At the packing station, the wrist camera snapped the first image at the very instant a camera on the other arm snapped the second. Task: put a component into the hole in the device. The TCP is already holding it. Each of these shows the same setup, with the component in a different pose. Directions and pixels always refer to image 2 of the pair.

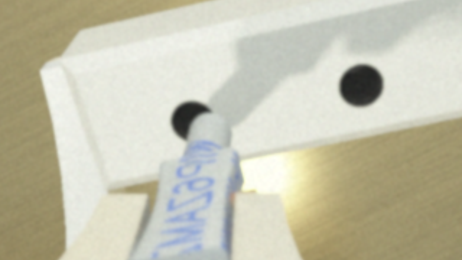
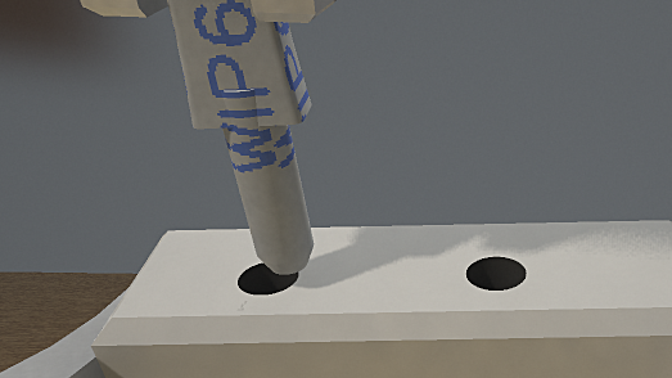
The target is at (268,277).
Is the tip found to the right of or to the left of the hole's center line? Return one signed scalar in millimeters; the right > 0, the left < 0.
2.3

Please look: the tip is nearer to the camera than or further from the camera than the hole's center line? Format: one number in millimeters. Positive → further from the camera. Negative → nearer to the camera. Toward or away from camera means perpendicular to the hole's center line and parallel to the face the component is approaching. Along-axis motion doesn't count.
-1.5

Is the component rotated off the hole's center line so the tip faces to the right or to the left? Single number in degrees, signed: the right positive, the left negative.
1

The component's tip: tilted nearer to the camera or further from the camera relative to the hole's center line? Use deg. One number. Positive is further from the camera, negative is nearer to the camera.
-2

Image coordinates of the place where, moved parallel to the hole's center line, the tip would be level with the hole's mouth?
(292,281)

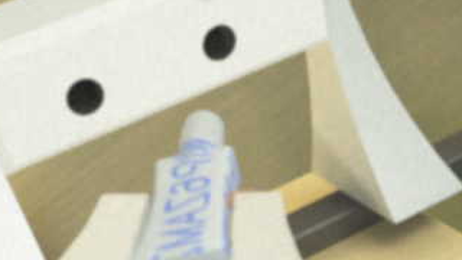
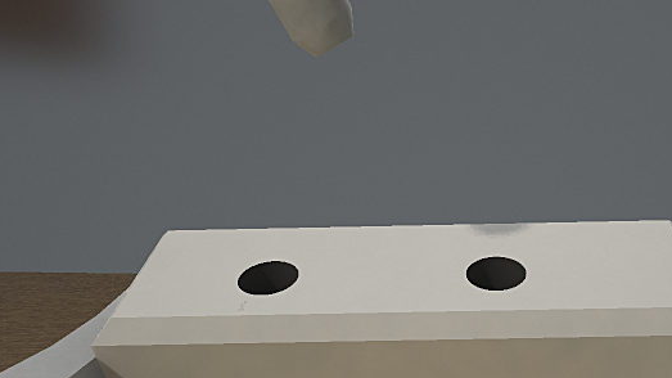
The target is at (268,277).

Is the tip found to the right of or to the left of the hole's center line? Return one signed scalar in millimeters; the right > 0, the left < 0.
9.7

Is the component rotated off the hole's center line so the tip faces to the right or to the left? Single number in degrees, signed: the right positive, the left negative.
22

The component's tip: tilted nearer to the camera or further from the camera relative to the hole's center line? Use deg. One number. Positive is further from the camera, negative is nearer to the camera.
-18

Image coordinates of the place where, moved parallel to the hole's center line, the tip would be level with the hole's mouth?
(366,271)
